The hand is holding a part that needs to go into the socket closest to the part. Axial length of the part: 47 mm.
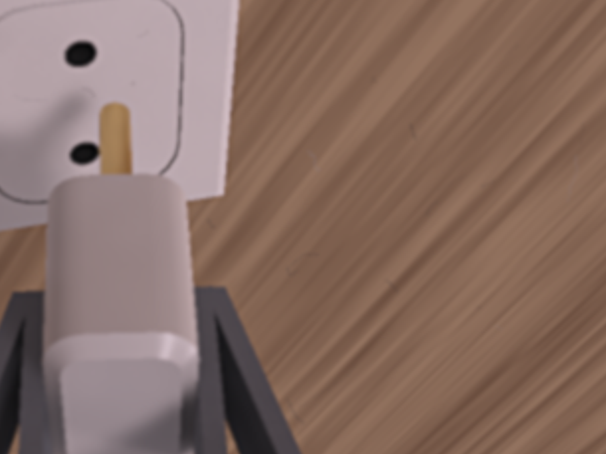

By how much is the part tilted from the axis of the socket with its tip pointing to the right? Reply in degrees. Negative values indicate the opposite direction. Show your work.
Tip at (116,162)
30 mm back along its center line: (120,321)
If it were straight, that would be at (165,317)
The difference has a component of 44.7 px to the left
At about 7.78 px/mm, that's 44.7 / 7.78 = 5.7 mm
Its rear end leans asin(5.7 / 30) = 11° that way, so its tip points to the right
Final answer: +11
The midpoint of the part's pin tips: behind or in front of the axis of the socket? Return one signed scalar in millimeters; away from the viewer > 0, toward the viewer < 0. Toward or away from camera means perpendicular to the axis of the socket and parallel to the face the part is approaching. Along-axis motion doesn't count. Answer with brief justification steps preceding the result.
Tip at (116,162), socket at (82,105)
Gap along the axis ≈ 9.4 mm
Pushed straight in, it lands at (102,120)
Its miss has a component of 19.7 px away from the viewer
Scale that way ≈ 5.07 px/mm
Offset = 19.7 / 5.07 = 3.9 mm
Final answer: +3.9
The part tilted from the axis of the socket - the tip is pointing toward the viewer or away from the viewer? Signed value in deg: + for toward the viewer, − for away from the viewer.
-2
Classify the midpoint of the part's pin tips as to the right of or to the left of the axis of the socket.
right
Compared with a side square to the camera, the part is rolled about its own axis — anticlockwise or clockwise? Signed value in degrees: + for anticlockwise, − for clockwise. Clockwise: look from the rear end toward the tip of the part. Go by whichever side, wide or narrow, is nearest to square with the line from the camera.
0
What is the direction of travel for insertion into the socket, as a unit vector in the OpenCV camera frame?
[-0.24, -0.72, 0.65]
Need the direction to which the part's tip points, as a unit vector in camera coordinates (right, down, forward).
[-0.04, -0.74, 0.67]
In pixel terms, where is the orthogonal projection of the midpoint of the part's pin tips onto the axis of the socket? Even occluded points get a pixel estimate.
(95,148)
